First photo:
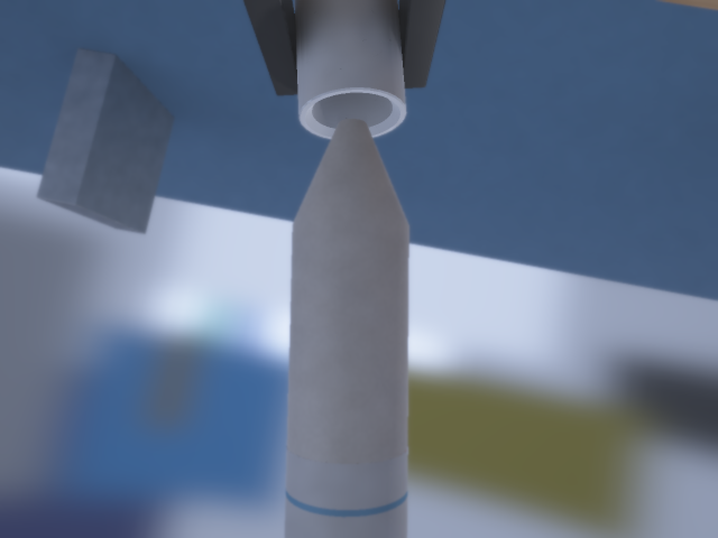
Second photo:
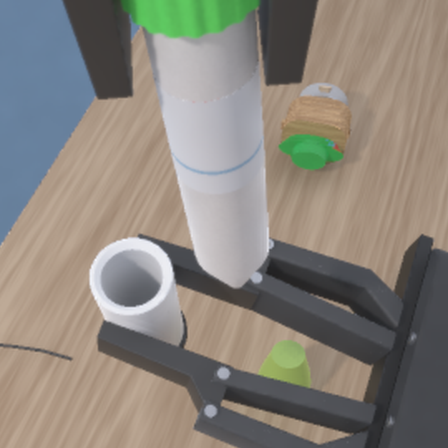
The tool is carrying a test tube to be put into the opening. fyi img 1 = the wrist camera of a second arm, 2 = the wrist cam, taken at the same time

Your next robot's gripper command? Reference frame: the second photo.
Tilt the test tube's rear end 3.2 degrees to the right and 6.4 degrees nearer to the camera, pivoting on its tip. Shift the test tube 35.3 mm to the left and 18.7 mm further from the camera. Then slide it straight in.
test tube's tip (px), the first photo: (352, 124)
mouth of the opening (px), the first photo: (352, 117)
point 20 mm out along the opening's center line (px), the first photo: (356, 185)
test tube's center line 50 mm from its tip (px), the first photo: (348, 384)
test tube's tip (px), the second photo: (236, 280)
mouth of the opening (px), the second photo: (130, 275)
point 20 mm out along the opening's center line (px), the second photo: (122, 250)
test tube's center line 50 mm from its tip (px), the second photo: (222, 184)
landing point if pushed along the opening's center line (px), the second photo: (236, 306)
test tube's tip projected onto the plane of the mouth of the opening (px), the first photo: (346, 23)
